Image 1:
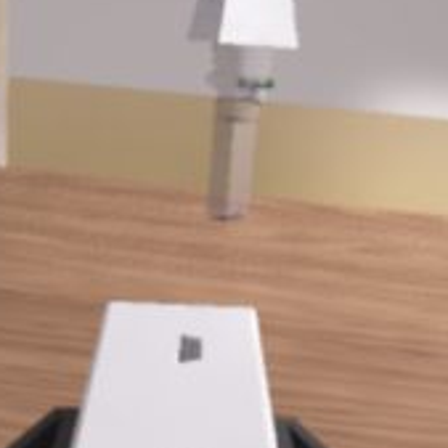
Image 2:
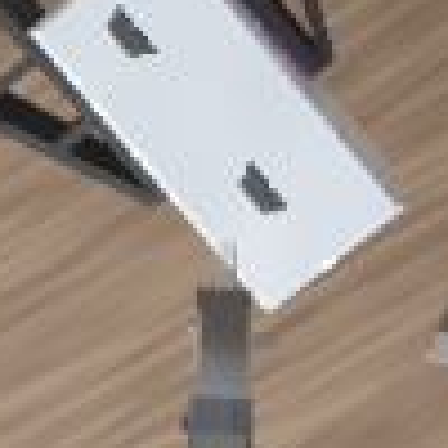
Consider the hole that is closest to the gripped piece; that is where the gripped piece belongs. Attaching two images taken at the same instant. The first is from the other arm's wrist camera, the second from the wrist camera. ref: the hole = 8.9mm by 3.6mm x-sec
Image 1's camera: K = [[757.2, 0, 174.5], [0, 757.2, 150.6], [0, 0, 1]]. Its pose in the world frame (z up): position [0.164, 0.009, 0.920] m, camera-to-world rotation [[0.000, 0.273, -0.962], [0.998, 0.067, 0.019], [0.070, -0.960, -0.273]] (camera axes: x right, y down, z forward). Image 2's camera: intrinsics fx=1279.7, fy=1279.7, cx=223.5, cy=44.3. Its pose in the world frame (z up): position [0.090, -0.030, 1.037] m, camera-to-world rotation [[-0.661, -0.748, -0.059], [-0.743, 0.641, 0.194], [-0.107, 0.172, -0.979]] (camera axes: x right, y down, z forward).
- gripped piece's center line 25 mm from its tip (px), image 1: (243, 46)
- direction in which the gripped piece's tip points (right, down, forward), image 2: [0.02, -0.27, 0.96]
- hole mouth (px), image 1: (190, 348)
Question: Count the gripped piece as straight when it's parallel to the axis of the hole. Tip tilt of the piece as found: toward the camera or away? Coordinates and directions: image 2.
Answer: As found, the tip is tilted 6° toward the camera.
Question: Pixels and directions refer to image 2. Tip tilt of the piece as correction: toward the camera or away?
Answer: As correction, the tip should be tilted 6° away from the camera.
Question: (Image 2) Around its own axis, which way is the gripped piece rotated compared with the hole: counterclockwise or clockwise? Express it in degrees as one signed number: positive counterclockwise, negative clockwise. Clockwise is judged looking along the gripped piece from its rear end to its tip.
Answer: -42
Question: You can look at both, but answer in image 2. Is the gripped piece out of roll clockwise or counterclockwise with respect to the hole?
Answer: clockwise
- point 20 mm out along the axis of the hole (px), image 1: (195, 226)
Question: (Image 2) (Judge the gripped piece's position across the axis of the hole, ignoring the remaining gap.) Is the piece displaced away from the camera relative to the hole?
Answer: Yes
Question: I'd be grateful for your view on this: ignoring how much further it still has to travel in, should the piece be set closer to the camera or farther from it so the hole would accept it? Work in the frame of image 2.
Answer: closer
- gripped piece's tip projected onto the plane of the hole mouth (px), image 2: (237, 215)
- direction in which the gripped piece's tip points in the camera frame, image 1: [-0.07, 0.99, 0.14]
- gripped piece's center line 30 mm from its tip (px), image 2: (221, 385)
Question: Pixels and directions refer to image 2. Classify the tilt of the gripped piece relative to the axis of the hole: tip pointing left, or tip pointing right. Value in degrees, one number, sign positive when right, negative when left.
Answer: -5
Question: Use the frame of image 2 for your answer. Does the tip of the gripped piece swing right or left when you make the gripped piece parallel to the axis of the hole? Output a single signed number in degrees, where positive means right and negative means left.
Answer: 5
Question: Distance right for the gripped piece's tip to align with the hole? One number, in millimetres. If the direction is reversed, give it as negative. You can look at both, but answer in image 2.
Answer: 2.6
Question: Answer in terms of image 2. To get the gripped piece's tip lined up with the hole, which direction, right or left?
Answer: right
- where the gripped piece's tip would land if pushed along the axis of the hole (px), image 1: (222, 347)
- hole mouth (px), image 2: (260, 191)
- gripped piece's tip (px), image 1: (230, 217)
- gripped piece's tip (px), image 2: (225, 263)
